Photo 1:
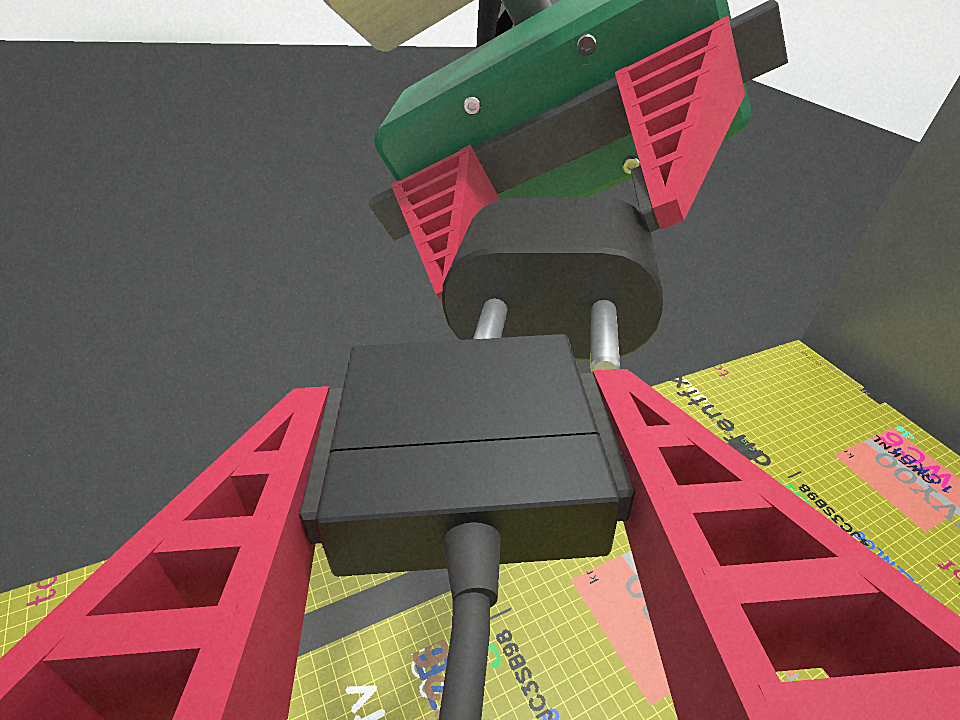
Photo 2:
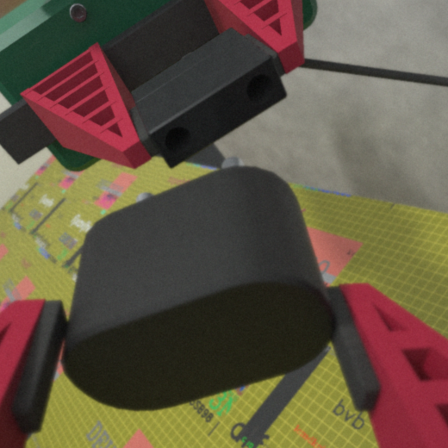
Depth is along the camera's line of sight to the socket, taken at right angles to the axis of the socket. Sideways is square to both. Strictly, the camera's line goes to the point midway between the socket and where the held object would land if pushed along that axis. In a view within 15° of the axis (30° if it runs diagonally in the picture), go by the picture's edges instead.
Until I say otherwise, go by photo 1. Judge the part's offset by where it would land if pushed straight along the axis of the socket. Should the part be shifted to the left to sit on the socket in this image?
Yes
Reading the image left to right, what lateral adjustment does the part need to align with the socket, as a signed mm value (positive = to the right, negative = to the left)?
-11.2 mm
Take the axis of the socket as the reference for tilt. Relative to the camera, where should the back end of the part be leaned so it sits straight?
Toward the camera
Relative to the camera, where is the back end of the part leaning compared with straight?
Away from the camera
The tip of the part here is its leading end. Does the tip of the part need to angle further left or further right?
Further right
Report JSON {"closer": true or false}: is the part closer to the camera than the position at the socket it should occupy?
{"closer": false}
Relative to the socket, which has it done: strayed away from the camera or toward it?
away
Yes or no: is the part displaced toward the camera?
No
